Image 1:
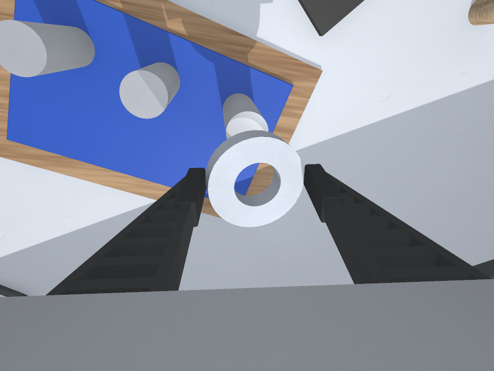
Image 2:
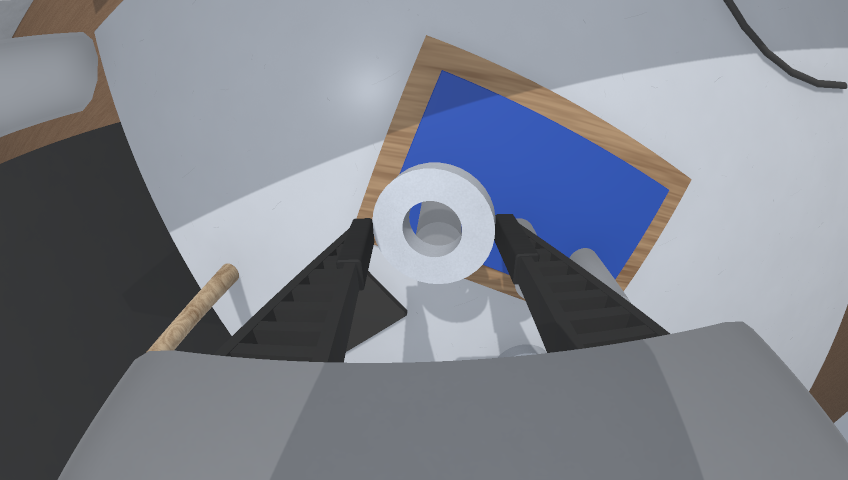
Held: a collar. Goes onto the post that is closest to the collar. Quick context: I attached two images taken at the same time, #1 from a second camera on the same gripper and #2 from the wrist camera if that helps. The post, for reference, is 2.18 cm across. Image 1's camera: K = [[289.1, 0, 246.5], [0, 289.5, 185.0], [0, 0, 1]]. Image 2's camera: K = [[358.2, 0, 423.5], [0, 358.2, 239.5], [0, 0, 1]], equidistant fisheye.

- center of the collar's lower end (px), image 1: (251, 175)
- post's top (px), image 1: (247, 132)
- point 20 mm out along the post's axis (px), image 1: (252, 145)
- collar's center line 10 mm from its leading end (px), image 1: (257, 184)
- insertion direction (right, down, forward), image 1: [-0.10, -0.44, 0.89]
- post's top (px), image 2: (438, 244)
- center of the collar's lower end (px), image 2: (436, 219)
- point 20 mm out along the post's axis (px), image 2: (437, 266)
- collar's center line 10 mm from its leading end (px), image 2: (432, 229)
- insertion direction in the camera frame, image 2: [0.06, -0.43, 0.90]
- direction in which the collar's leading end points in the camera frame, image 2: [0.20, -0.41, 0.89]
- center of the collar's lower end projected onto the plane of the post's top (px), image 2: (437, 207)
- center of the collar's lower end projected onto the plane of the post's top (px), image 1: (248, 165)
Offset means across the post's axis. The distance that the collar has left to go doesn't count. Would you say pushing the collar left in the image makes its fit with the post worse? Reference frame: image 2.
Yes
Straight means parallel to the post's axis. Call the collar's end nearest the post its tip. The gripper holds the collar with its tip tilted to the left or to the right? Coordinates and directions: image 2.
The tip is tilted to the right.
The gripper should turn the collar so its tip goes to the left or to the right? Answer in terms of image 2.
So the tip goes to the left.
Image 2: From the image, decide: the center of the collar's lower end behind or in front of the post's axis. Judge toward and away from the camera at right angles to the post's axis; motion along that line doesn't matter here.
in front
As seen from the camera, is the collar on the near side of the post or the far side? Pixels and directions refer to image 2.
near
